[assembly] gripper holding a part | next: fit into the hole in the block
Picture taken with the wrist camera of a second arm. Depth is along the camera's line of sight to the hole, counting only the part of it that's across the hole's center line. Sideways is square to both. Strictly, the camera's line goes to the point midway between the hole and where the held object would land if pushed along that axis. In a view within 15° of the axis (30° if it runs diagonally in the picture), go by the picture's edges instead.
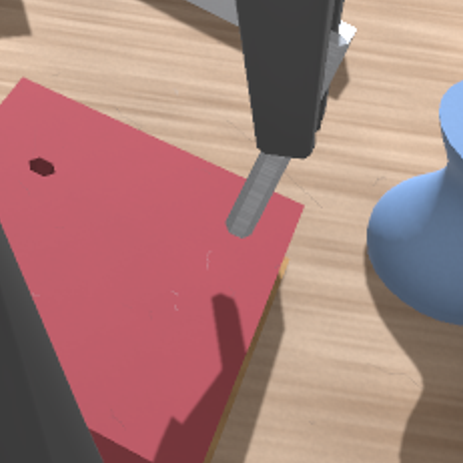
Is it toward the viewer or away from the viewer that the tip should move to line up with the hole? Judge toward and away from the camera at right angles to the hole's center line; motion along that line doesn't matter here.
away
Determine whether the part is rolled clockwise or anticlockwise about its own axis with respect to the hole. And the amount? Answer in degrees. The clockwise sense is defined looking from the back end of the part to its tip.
Unclear from this view: somewhere between 3.0 deg clockwise and 27.0 deg anticlockwise. A closer look or another angle would help.
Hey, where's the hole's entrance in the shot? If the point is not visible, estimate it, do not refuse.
(41, 166)
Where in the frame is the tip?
(237, 229)
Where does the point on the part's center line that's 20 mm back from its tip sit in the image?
(285, 135)
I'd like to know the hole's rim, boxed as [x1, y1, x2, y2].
[28, 157, 54, 176]
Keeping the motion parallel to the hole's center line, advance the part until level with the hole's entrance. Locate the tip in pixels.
(219, 267)
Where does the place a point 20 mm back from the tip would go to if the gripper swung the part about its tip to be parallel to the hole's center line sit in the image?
(282, 135)
